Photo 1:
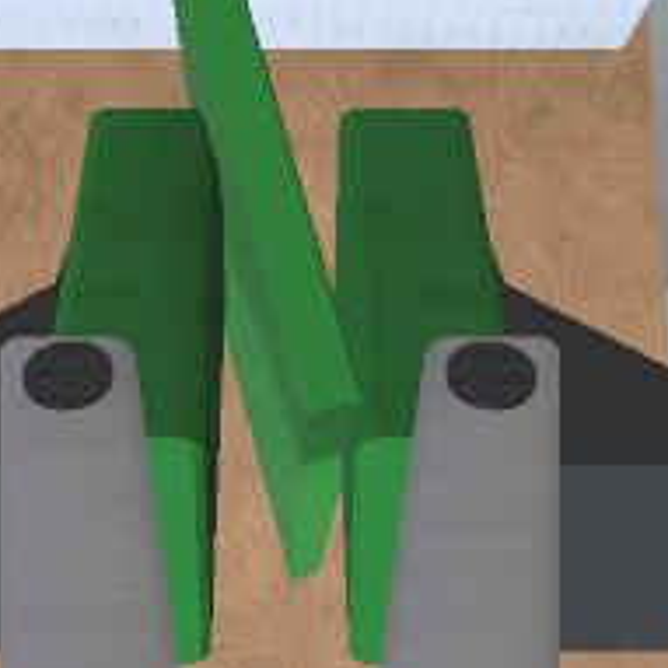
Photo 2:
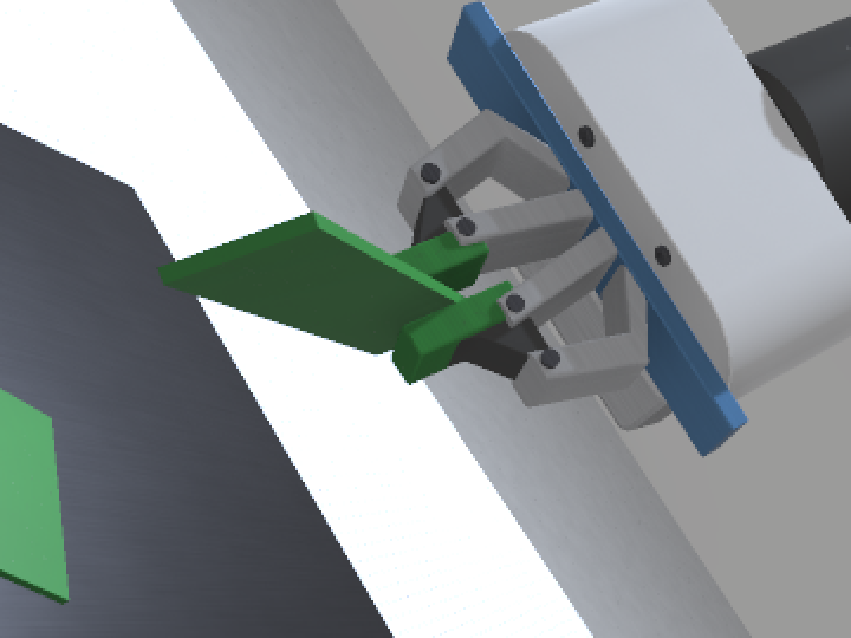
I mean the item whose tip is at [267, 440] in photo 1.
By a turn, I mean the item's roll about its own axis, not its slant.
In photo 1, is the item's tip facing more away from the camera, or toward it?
Away

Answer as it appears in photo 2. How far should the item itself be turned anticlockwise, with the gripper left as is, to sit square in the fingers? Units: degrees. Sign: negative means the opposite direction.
15

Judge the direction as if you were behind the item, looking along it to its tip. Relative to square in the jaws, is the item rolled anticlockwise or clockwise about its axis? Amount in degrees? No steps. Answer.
Anticlockwise, 15°
